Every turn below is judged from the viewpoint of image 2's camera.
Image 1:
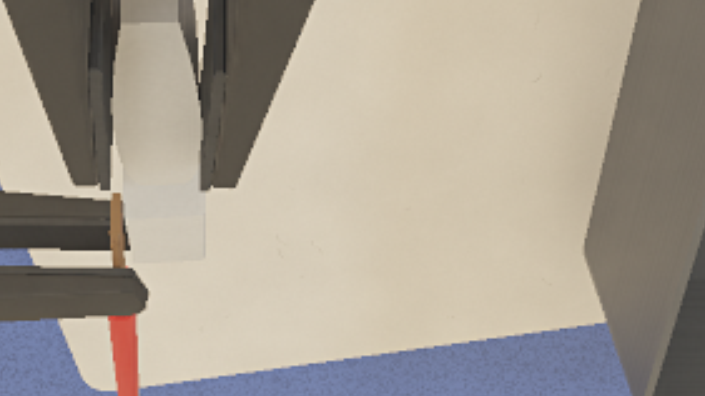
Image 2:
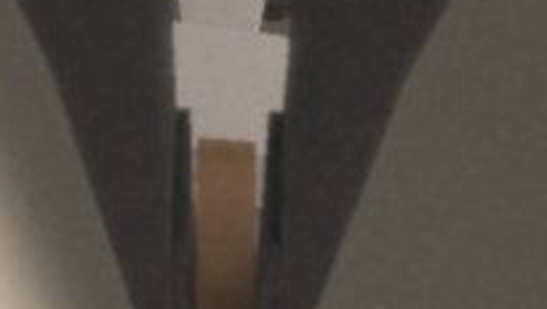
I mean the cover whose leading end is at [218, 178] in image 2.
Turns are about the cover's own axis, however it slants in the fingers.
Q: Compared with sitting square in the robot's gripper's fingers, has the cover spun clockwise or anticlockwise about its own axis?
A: Clockwise
